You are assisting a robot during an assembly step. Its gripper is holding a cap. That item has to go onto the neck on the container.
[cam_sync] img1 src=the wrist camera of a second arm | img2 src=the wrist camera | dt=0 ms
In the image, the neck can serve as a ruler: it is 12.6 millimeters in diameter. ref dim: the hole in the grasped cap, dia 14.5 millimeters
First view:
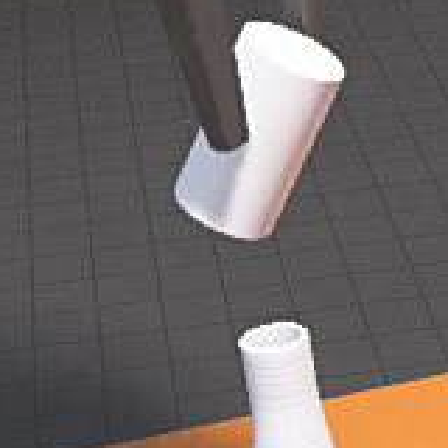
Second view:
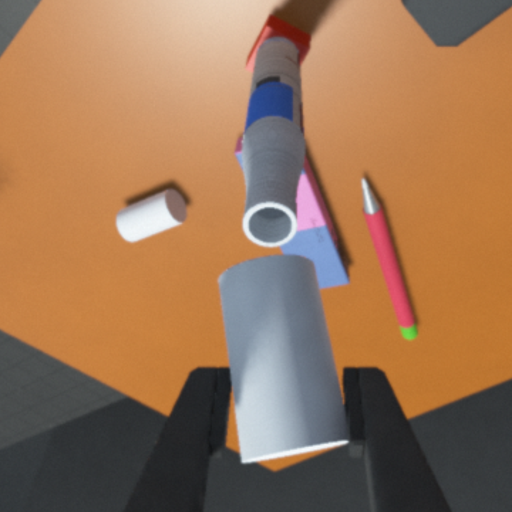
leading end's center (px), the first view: (223, 210)
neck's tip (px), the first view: (273, 336)
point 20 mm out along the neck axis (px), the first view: (255, 233)
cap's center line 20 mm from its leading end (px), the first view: (266, 112)
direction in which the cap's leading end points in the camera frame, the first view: [-0.42, 0.77, 0.49]
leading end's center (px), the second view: (266, 272)
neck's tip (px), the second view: (270, 225)
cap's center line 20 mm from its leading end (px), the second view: (284, 379)
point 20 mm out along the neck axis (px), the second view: (267, 282)
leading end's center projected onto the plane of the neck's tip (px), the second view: (269, 203)
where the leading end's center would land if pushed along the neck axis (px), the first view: (245, 334)
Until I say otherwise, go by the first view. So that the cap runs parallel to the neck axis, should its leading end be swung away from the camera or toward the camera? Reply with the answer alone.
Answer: toward
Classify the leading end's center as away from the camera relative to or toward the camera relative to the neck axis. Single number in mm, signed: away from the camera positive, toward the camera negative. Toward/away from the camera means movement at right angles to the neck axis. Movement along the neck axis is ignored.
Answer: 3
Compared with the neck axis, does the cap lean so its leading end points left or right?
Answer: left
